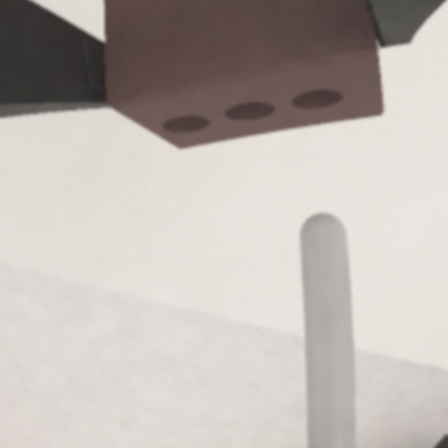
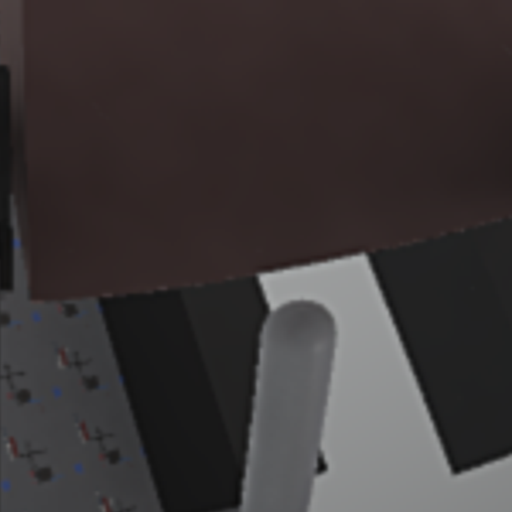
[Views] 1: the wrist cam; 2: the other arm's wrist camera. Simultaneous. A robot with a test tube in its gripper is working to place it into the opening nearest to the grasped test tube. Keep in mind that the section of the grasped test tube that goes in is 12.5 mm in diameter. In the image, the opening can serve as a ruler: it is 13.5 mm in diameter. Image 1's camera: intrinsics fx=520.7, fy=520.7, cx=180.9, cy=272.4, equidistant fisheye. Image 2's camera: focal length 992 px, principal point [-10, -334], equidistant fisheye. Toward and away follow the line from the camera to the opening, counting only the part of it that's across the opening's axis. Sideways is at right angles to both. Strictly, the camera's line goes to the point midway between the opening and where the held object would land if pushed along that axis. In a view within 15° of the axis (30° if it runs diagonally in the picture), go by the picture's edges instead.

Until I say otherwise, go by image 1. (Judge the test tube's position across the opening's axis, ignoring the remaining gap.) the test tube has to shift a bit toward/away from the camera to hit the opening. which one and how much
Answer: toward, 3.6 mm
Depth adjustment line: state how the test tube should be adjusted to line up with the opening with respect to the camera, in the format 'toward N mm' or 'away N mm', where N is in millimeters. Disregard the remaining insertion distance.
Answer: toward 3.6 mm
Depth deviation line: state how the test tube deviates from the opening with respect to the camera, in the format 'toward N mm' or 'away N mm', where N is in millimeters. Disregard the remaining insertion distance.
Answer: away 3.6 mm
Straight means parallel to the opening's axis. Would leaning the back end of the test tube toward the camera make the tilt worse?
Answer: Yes
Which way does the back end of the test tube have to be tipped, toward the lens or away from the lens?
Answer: Away from the lens
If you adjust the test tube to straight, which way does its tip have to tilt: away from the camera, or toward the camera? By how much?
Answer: Toward the camera, 6 degrees
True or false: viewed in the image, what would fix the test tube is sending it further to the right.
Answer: True
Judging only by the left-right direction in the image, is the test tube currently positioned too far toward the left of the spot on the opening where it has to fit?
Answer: Yes
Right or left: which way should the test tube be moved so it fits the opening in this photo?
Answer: right
